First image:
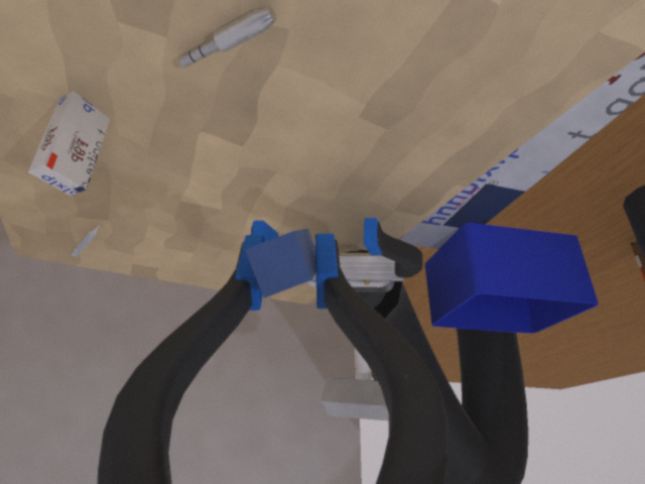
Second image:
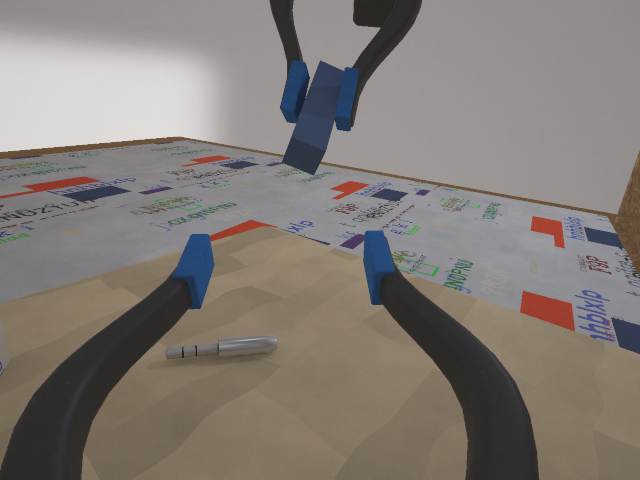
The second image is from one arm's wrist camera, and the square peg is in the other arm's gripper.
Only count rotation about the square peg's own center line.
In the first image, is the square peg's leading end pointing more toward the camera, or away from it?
away
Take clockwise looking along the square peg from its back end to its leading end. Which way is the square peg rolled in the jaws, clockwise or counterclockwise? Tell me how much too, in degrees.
counterclockwise, 20°
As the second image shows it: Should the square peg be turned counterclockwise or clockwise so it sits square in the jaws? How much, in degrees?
counterclockwise, 20°
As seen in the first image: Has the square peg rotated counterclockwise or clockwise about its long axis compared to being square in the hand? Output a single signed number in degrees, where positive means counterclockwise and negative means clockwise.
20
